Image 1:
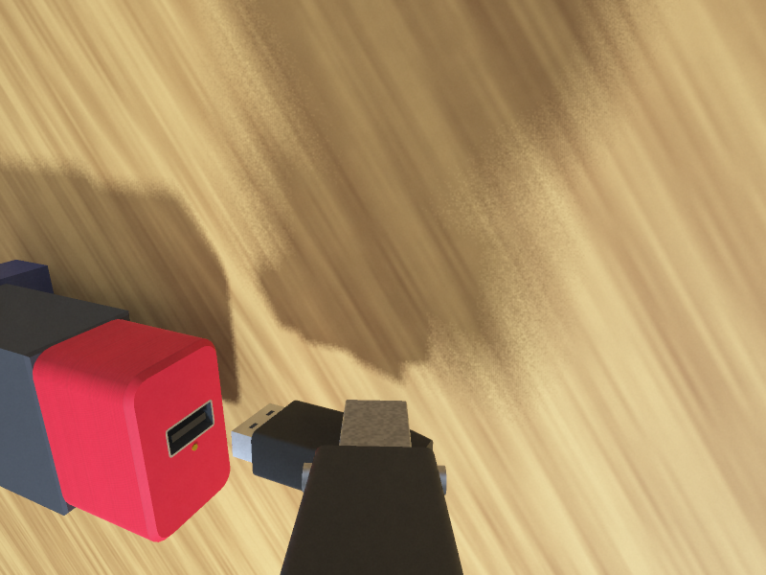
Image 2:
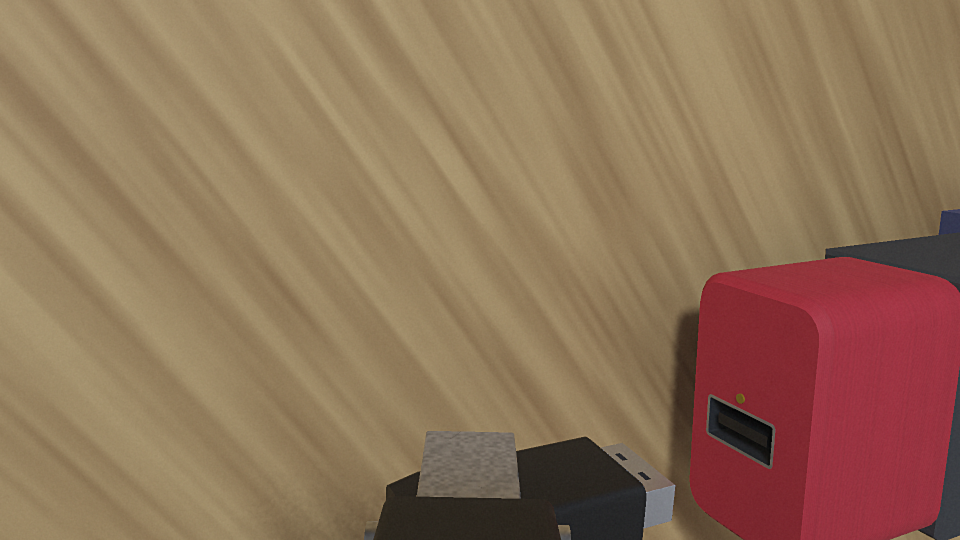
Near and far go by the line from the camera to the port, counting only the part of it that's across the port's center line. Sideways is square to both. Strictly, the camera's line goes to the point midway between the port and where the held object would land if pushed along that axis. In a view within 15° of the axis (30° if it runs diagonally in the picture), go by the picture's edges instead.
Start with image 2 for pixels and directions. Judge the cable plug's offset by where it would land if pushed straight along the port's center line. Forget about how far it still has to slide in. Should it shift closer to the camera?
Yes

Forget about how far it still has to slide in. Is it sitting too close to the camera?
No

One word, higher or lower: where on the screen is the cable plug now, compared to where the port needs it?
lower

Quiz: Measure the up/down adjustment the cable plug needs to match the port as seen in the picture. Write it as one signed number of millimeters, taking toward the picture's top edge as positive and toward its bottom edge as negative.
+5 mm

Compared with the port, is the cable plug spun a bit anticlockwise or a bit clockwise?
clockwise

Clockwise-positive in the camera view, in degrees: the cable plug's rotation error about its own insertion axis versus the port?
4°

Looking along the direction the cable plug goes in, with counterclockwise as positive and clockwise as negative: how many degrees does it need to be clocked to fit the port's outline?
4°
